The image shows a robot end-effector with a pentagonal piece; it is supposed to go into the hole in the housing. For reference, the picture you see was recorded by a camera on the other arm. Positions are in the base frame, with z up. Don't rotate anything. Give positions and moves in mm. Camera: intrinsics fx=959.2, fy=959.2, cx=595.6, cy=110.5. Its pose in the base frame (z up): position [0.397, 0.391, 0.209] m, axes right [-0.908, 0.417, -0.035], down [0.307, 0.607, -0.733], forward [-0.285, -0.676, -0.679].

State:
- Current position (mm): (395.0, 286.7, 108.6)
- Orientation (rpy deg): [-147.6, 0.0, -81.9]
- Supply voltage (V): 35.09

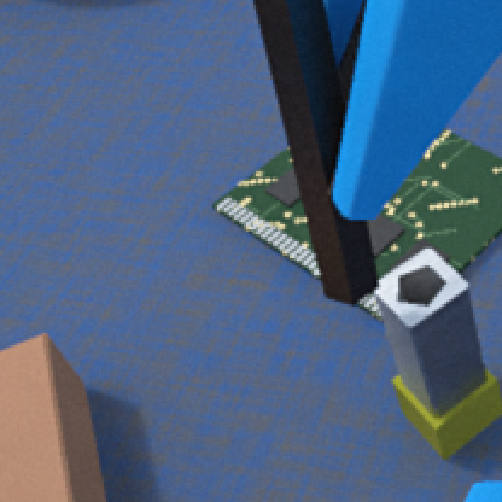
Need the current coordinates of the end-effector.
(395.0, 286.7, 108.6)
